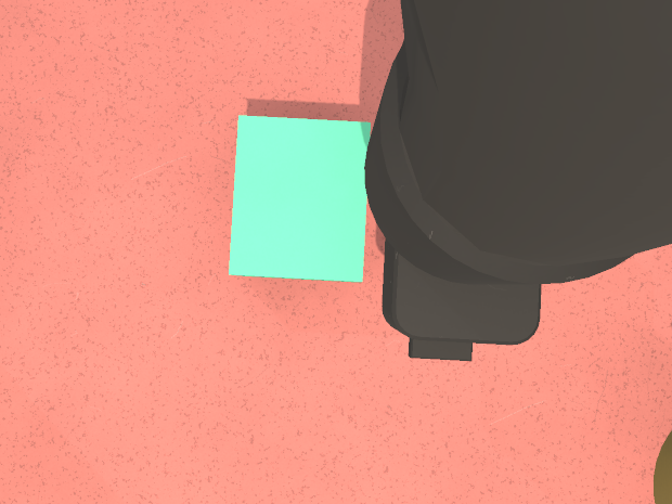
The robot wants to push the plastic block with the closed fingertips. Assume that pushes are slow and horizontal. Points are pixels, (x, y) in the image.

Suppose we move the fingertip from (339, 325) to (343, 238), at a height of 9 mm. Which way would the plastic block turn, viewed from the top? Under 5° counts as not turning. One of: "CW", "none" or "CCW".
CCW
